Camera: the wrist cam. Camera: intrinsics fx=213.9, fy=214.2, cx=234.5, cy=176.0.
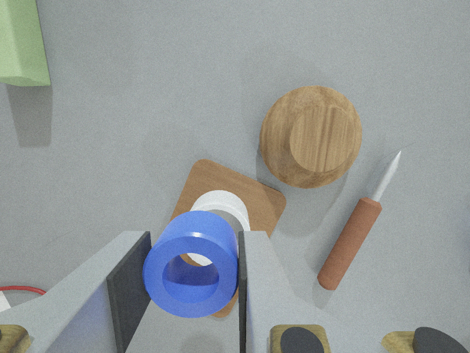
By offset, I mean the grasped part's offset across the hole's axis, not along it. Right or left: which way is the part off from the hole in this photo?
It's off to the left.

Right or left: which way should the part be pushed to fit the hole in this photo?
It should be pushed to the right.

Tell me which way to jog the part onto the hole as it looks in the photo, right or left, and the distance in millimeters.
Right, 4.7 millimeters

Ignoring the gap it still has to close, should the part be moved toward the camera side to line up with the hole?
No

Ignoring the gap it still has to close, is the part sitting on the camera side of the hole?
Yes
